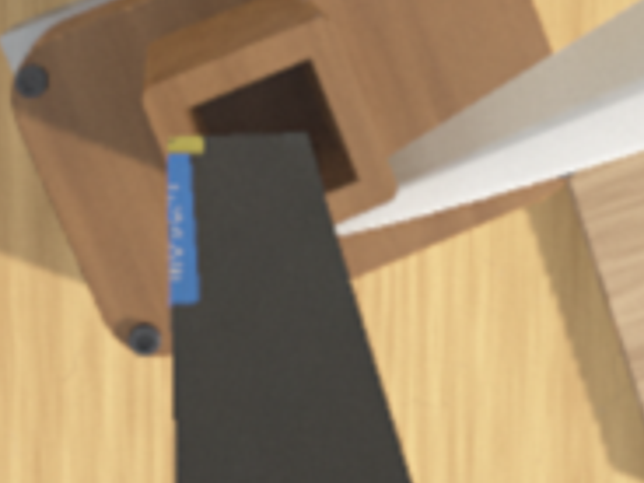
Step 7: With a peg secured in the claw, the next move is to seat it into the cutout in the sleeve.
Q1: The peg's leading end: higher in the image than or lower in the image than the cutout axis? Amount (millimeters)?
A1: lower, 1.4 mm

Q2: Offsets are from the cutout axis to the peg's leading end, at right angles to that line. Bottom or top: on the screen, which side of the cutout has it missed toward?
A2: bottom

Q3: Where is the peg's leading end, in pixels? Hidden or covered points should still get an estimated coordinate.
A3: (236, 194)

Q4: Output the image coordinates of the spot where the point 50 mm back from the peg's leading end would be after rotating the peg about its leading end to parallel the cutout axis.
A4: (272, 366)

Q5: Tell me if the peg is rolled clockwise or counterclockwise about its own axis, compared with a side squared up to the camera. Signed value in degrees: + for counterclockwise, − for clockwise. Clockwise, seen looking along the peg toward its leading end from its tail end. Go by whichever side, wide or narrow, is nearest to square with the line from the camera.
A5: -8

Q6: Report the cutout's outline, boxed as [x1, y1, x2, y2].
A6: [182, 56, 360, 233]

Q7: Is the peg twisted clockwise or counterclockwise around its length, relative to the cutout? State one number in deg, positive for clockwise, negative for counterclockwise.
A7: 21

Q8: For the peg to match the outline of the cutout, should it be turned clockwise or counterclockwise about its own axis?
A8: counterclockwise

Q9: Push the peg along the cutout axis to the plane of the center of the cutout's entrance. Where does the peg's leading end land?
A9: (228, 157)

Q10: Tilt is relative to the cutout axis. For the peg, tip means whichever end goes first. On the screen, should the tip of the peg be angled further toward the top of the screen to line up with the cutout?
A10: No

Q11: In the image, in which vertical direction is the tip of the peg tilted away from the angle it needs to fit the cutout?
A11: Up

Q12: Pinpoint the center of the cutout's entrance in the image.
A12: (272, 145)

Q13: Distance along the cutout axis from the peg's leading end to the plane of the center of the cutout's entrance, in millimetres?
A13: Can't tell exactly when looking along the axis: about 12 to 30 mm. A side view would settle it.

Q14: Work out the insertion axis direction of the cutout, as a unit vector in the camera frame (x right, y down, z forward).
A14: [-0.12, -0.10, 0.99]

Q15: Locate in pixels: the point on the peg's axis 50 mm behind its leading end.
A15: (274, 456)

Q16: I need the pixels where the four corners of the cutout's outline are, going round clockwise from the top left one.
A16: (182, 109), (311, 56), (360, 180), (234, 233)
